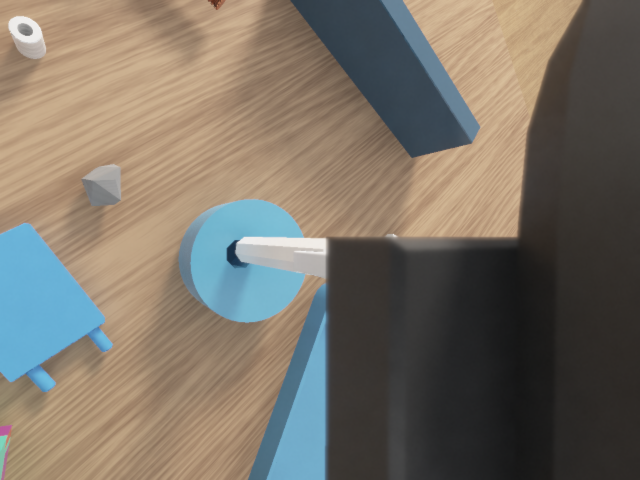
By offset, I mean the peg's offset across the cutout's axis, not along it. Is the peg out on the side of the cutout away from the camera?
Yes

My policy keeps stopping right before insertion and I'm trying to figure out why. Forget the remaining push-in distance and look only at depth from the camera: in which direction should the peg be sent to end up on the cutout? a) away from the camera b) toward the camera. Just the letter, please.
b

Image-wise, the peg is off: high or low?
High

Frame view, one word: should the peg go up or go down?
down

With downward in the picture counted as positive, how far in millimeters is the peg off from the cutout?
-2.5 mm
